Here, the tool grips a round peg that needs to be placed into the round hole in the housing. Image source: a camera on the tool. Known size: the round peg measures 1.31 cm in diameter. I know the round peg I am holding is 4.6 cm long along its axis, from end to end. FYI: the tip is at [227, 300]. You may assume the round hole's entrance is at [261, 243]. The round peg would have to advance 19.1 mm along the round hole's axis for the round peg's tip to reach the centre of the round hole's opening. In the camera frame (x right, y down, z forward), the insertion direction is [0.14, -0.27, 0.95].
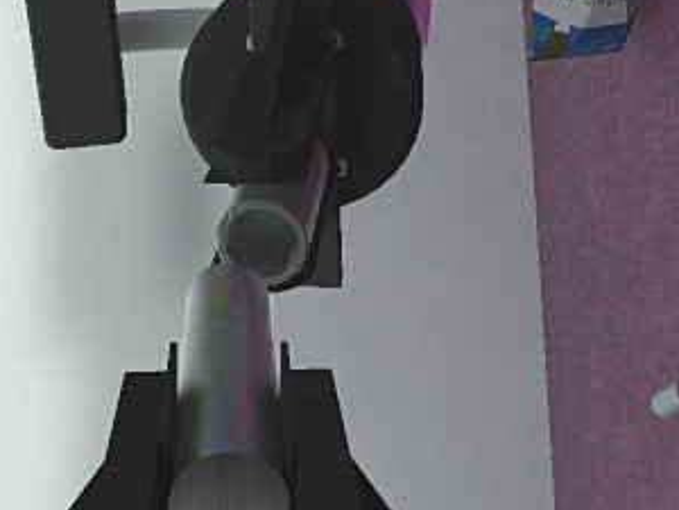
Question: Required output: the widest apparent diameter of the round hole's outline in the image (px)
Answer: 75 px

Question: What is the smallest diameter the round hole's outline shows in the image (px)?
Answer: 67 px

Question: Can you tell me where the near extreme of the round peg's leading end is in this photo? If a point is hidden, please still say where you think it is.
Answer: [240, 264]

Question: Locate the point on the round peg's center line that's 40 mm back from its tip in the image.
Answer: [228, 466]

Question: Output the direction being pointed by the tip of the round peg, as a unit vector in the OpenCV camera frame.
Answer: [-0.07, -0.23, 0.97]

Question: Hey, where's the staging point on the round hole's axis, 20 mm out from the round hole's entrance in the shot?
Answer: [240, 301]

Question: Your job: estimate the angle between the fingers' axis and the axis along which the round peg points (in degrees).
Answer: 3°

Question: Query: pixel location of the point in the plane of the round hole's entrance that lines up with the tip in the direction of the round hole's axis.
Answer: [249, 246]

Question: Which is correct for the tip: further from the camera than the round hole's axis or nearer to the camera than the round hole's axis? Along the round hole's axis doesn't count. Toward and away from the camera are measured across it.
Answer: Further

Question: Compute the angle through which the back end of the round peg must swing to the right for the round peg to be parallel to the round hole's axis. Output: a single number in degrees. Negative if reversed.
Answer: -10

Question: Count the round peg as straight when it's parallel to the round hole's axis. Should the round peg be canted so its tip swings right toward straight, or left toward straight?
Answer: Right

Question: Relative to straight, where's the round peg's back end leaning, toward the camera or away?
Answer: It's leaning toward the camera.

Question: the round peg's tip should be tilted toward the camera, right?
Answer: yes
